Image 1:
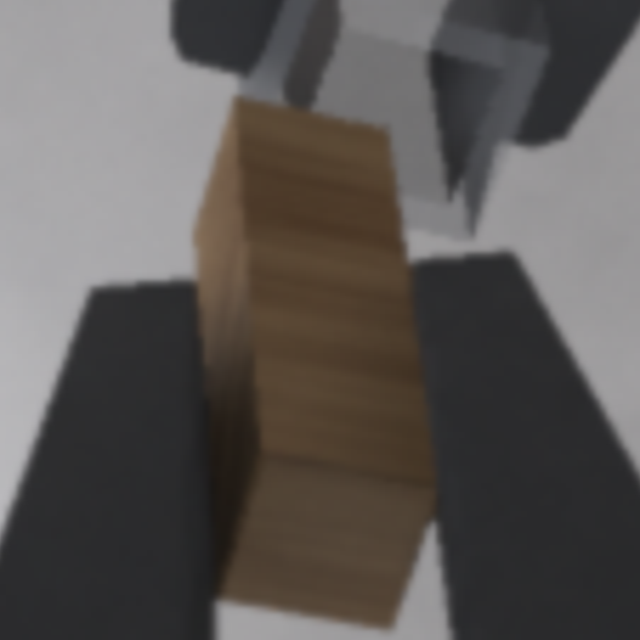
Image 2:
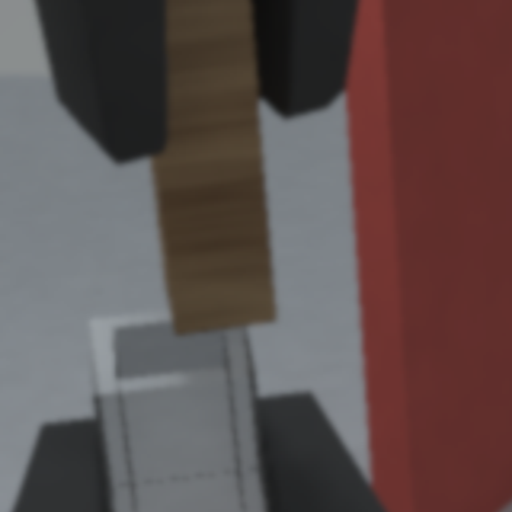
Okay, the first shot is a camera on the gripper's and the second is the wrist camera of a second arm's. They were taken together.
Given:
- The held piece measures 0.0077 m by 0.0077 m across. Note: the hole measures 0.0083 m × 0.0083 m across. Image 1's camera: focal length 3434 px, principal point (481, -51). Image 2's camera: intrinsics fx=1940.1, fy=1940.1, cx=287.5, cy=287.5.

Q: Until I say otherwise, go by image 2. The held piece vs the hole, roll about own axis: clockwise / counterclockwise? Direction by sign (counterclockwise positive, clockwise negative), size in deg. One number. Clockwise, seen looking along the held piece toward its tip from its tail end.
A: 2
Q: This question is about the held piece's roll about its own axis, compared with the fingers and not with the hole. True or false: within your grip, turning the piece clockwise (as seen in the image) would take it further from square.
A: True
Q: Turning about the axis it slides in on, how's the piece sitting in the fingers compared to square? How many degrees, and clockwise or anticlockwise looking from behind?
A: 19 degrees clockwise
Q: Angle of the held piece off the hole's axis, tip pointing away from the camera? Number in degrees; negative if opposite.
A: 2
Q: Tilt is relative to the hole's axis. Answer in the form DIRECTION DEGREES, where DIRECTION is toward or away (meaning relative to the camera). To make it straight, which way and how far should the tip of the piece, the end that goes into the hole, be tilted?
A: toward 2
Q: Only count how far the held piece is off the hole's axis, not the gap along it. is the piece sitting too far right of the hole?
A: yes
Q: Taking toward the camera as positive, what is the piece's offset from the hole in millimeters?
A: -4 mm
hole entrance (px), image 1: (396, 118)
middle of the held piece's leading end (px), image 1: (289, 175)
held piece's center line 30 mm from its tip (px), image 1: (327, 540)
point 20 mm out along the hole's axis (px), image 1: (428, 353)
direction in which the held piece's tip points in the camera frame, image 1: [-0.10, -0.44, 0.89]
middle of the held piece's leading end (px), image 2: (220, 306)
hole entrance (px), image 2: (169, 346)
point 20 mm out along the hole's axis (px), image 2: (140, 95)
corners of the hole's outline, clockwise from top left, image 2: (112, 327), (220, 314), (229, 366), (116, 380)
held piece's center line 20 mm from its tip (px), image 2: (195, 62)
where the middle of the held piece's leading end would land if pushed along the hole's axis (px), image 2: (220, 314)
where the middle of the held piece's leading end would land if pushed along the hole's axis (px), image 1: (289, 167)
